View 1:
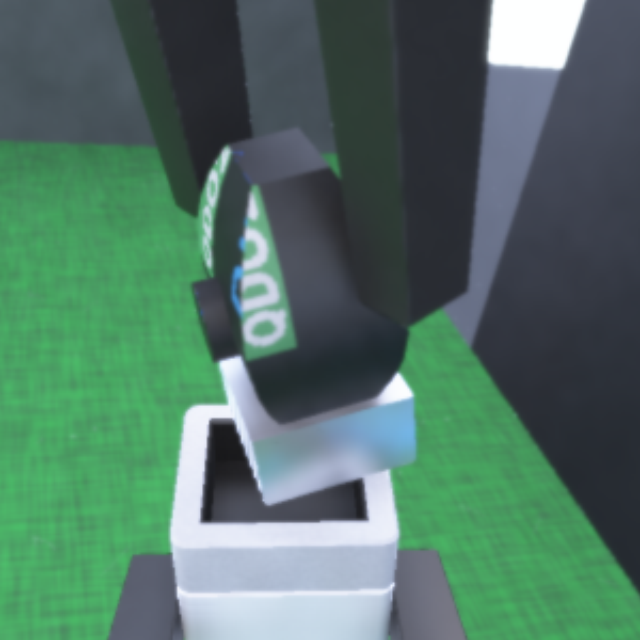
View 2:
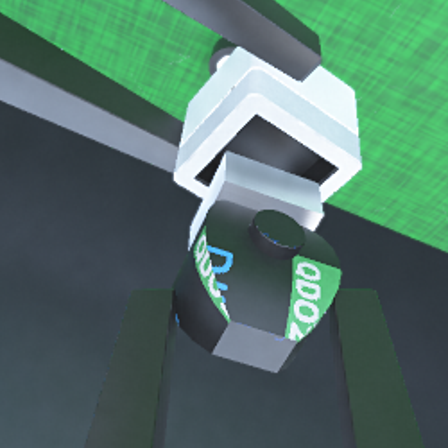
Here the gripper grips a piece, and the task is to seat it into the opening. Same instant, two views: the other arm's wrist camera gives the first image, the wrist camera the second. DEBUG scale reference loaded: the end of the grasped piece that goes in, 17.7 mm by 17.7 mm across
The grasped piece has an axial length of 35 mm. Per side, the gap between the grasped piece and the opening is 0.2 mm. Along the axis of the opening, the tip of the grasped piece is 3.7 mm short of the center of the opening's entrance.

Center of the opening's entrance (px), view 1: (283, 466)
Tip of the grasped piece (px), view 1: (318, 437)
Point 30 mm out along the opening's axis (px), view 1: (279, 240)
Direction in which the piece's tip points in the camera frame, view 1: [0.14, 0.75, 0.65]
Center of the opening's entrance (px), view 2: (265, 173)
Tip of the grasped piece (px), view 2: (253, 202)
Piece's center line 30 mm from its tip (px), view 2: (254, 320)
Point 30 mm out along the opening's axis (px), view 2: (257, 301)
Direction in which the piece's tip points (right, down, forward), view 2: [0.02, -0.58, 0.82]
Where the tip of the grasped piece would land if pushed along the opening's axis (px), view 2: (254, 189)
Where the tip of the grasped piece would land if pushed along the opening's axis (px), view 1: (318, 461)
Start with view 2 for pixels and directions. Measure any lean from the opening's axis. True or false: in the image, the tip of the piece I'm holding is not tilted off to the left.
False
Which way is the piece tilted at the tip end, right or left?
Left
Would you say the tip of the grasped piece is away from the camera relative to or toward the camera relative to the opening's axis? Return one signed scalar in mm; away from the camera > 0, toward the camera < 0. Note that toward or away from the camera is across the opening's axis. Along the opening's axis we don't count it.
4.0
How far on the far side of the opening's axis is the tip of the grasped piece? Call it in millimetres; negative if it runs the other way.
4.0
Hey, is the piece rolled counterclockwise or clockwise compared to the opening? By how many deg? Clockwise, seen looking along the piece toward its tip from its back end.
Counterclockwise, 14.7°
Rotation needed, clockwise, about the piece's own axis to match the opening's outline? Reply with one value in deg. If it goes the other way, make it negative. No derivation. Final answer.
14.7
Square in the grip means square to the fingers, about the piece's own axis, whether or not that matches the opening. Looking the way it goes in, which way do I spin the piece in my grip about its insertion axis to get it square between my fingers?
Counterclockwise
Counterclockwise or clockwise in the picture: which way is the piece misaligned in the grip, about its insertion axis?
clockwise
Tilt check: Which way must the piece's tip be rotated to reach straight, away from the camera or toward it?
The tip must be rotated 6.9° toward the camera.
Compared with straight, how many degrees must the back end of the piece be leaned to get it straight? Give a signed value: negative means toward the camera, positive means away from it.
+6.9°
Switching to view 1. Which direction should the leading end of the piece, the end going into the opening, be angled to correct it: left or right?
left
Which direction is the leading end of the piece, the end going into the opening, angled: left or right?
right
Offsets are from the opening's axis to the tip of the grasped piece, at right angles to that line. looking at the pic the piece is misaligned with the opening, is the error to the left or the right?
to the right
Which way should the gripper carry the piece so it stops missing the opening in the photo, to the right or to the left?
It should carry it to the left.
